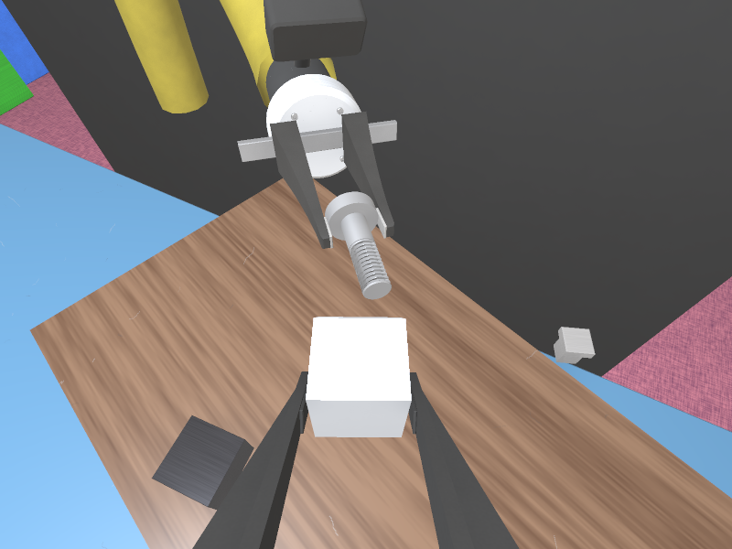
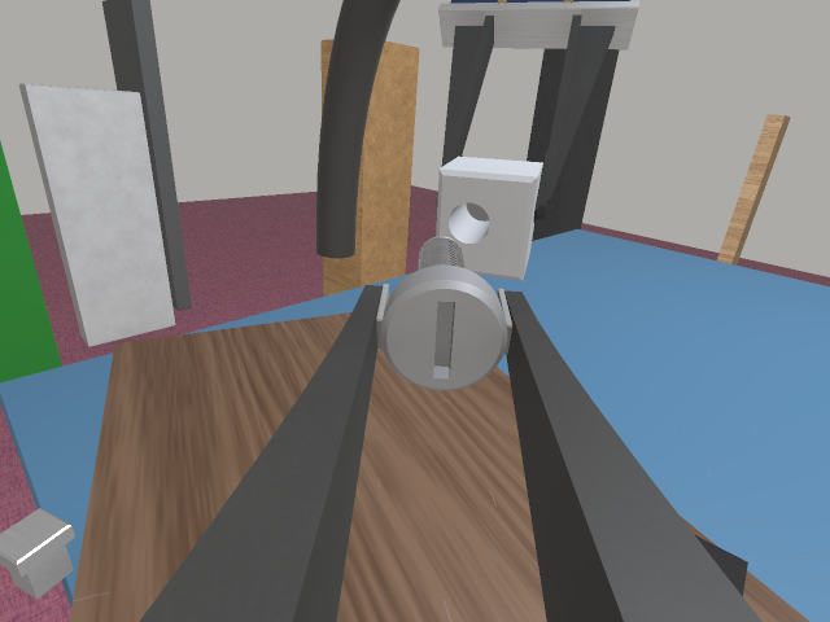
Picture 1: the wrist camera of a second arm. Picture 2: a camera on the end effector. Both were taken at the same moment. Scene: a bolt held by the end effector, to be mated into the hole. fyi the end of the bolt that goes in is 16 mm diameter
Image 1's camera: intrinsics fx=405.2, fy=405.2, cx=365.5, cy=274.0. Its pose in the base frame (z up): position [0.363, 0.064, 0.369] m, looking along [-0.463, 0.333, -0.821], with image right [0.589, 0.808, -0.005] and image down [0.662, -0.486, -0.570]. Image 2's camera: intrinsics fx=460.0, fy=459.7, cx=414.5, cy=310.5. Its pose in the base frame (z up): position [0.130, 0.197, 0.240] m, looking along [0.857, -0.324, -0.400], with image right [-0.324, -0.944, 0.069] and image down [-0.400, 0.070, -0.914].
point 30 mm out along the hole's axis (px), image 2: [452, 246]
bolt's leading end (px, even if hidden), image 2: [440, 256]
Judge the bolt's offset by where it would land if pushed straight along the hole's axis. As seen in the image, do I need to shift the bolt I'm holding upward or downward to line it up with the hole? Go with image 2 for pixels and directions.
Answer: upward
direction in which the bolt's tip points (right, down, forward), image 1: [0.26, 0.77, -0.58]
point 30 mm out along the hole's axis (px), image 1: [370, 286]
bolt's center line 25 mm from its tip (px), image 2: [441, 282]
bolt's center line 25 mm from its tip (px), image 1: [364, 255]
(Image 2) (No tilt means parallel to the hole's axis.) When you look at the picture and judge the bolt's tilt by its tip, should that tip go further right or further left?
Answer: The tip should go further right.
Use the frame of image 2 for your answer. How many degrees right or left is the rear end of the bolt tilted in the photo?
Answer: 15° right.
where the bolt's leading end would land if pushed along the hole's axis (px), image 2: [458, 232]
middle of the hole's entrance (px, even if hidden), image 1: [370, 338]
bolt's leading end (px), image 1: [377, 291]
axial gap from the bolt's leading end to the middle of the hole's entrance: 0.0304 m
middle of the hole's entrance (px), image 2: [469, 223]
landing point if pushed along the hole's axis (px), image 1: [378, 343]
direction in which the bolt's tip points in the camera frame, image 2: [0.04, -0.43, 0.90]
